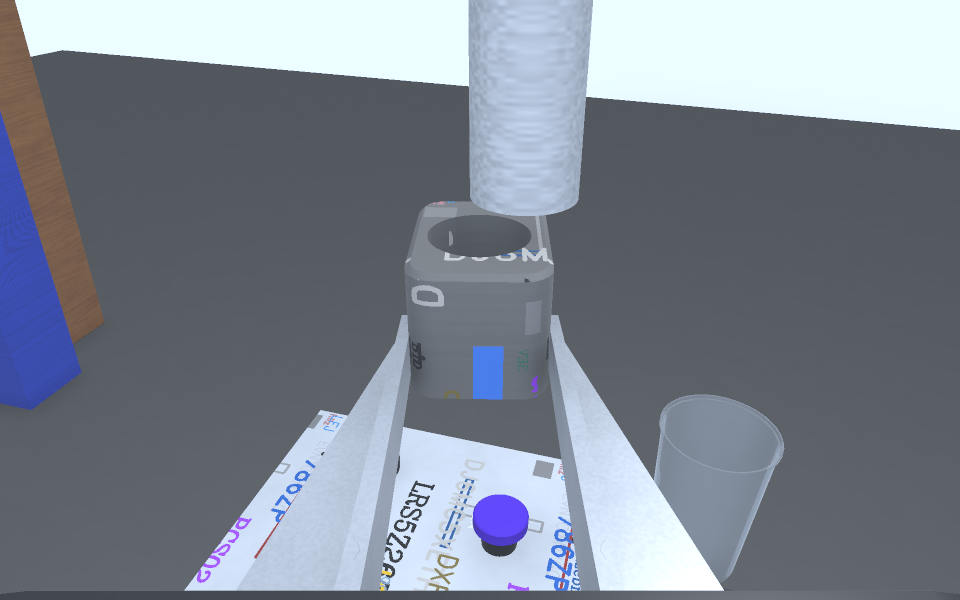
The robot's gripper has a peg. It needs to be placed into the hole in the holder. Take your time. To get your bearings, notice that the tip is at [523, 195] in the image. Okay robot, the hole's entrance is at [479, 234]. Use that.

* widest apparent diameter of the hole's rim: 104 px
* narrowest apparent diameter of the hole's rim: 42 px
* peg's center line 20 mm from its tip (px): [527, 102]
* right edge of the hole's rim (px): [531, 235]
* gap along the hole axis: 10.3 mm
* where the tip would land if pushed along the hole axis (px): [522, 238]

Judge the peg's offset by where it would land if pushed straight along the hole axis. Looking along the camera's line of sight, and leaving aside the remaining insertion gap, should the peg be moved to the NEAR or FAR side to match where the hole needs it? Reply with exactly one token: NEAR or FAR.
FAR

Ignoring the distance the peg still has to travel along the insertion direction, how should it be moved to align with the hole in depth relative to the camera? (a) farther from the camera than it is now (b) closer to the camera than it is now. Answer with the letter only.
a

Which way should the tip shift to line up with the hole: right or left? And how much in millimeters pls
9.8 mm left

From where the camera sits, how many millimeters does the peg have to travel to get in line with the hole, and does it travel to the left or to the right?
9.8 mm, to the left
